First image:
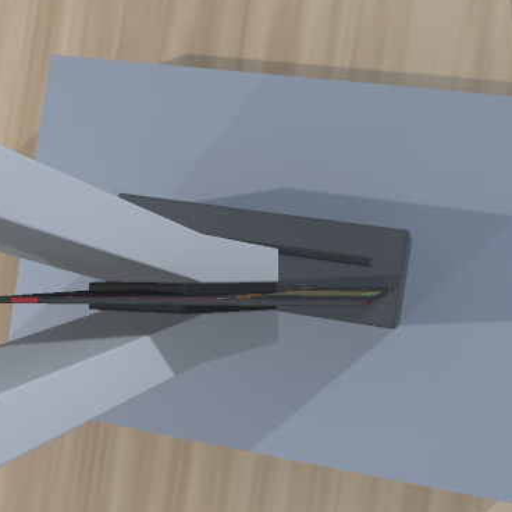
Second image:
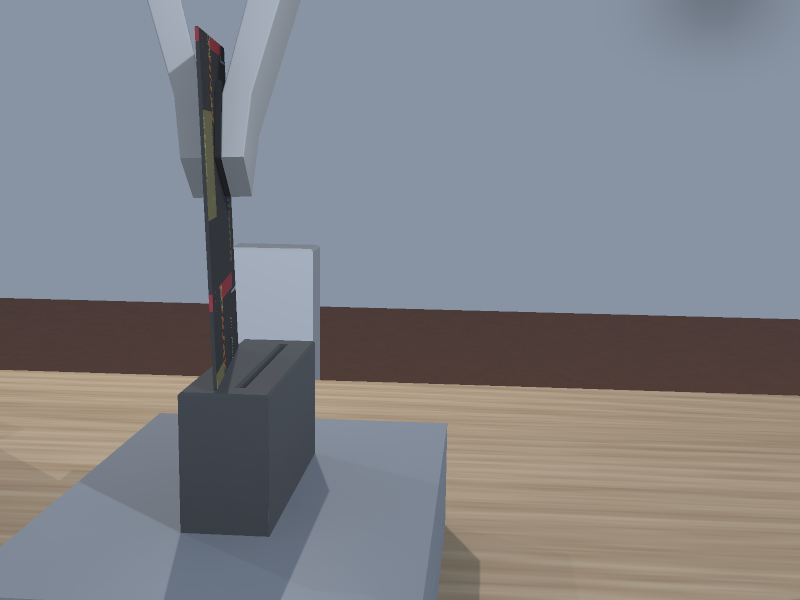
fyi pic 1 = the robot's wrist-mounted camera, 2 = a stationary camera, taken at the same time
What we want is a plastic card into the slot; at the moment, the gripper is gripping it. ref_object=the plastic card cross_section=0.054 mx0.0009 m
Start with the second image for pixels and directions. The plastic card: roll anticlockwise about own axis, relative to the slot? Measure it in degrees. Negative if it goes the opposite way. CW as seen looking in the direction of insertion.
+8

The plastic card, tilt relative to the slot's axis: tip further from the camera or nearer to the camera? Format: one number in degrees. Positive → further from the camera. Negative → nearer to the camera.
-1

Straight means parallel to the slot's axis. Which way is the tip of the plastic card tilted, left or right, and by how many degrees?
Right, 2 degrees

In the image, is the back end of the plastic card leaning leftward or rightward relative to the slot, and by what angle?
Leftward, 2°

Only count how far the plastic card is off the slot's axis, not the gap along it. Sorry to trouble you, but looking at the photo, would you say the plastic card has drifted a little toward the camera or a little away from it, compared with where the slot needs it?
toward

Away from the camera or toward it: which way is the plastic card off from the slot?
toward

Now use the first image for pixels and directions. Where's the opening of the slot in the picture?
(251, 247)

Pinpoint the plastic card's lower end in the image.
(272, 287)

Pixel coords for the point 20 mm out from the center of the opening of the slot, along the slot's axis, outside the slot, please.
(233, 241)

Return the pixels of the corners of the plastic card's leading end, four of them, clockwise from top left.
(165, 285), (387, 286), (387, 290), (165, 289)

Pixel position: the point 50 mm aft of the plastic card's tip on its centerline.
(224, 294)

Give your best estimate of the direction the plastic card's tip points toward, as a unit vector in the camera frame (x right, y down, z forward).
[0.25, 0.00, 0.97]

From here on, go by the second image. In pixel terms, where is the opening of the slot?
(263, 363)

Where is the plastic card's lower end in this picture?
(227, 366)

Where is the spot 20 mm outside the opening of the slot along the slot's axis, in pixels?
(263, 291)

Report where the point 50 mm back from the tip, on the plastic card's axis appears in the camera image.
(217, 179)

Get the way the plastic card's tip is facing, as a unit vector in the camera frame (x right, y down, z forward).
[0.02, 0.99, 0.15]

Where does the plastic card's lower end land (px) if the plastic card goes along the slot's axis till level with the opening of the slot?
(227, 367)

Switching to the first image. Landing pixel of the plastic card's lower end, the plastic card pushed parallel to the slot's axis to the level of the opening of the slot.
(273, 287)

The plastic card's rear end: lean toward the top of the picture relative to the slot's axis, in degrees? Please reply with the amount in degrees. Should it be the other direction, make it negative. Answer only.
-2

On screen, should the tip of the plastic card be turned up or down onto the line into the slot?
down

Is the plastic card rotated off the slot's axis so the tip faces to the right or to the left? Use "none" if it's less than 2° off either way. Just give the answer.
none
